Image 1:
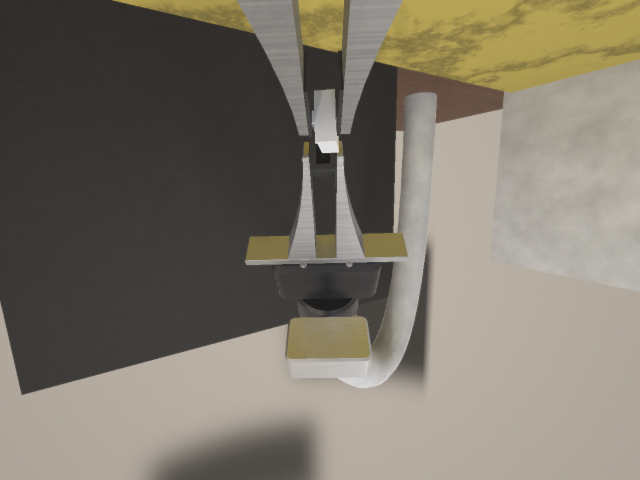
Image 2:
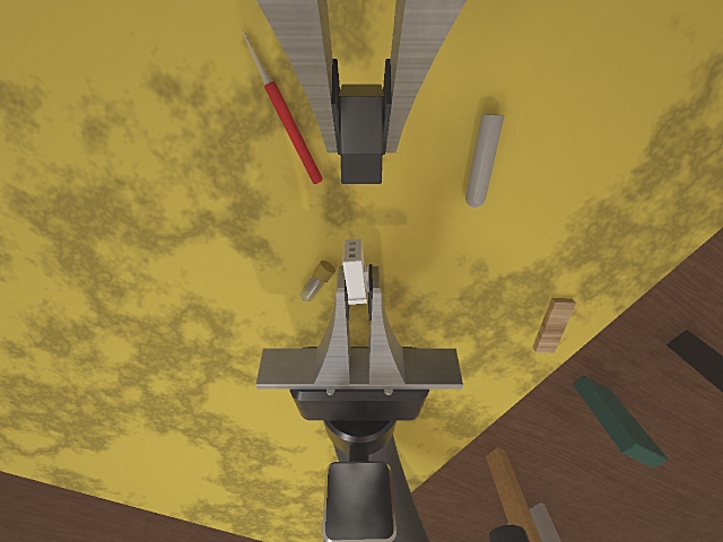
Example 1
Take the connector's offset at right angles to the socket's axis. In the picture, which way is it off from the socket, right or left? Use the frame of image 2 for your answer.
left

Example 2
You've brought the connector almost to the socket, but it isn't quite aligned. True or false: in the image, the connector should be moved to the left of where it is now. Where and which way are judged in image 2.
False

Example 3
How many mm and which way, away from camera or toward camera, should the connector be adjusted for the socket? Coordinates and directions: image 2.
1.8 mm away from the camera.

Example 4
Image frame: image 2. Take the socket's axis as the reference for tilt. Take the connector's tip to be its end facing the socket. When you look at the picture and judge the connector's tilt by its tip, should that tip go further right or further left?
The tip should go further right.

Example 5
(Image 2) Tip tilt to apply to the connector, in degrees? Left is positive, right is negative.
-6°
